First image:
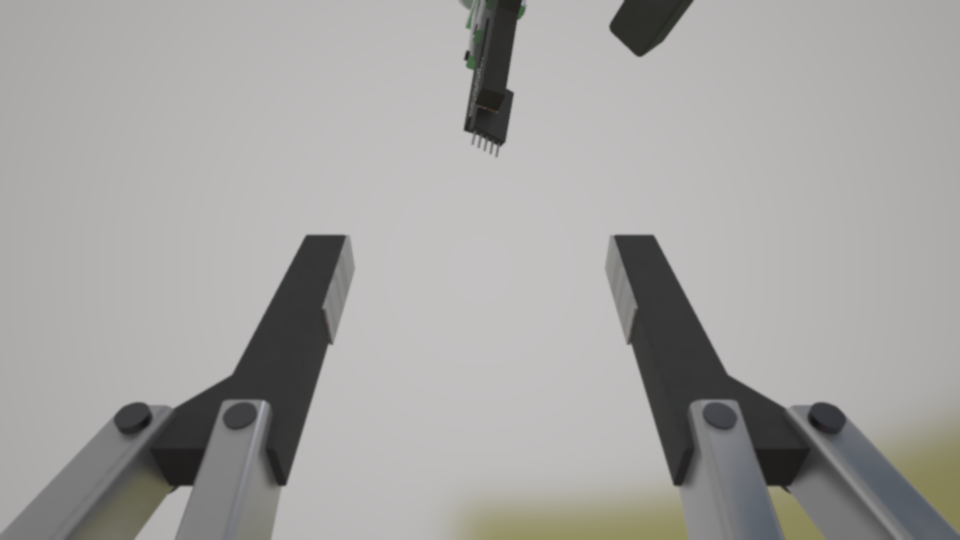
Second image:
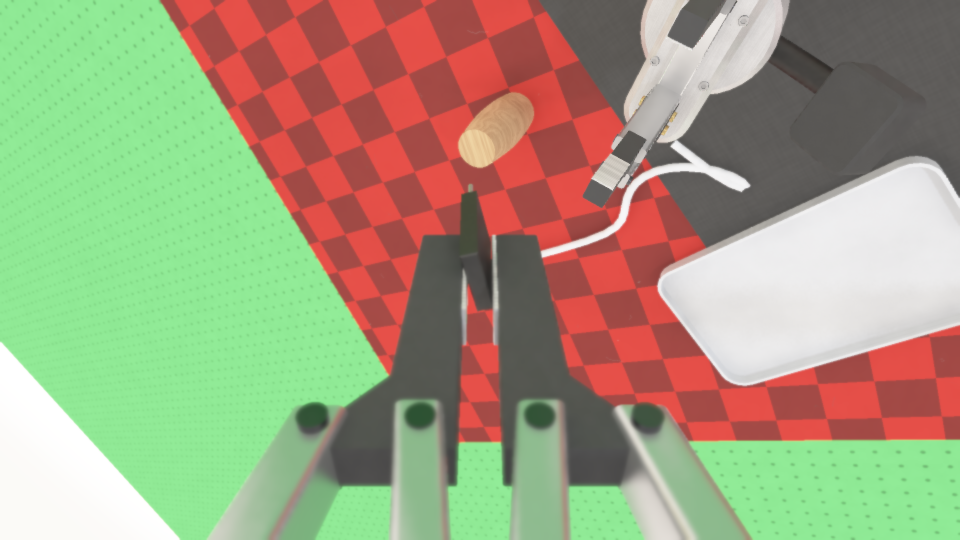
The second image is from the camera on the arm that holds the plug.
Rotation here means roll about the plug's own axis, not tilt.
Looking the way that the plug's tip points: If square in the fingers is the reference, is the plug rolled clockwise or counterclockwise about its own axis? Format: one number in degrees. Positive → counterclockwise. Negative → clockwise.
+14
